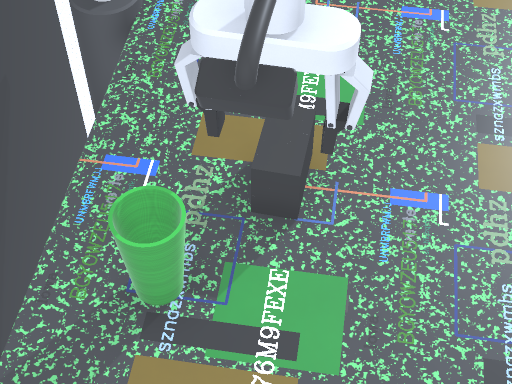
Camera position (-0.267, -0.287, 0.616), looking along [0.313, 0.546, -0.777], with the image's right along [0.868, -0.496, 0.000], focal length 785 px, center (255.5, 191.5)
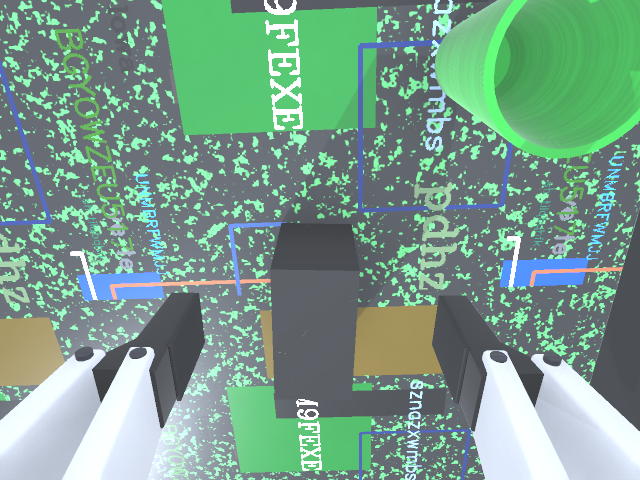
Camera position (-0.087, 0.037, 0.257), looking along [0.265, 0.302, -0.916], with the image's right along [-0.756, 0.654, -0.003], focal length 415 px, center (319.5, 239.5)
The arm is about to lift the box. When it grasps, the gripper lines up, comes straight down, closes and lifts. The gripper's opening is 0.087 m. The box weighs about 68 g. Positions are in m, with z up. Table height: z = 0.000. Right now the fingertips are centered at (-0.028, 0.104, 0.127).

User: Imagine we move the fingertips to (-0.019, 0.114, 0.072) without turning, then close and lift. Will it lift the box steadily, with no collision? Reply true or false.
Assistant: false

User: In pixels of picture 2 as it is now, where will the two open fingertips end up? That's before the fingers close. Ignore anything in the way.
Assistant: (233, 277) and (404, 279)

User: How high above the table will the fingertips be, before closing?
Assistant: 0.072 m

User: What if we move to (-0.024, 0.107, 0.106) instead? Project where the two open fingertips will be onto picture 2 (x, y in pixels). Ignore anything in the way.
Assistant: (213, 297) and (418, 300)

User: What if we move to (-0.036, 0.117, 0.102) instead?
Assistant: (251, 292) and (452, 295)

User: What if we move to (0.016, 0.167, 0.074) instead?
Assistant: (256, 378) and (410, 380)

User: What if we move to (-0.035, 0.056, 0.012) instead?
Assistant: (201, 147) and (349, 149)
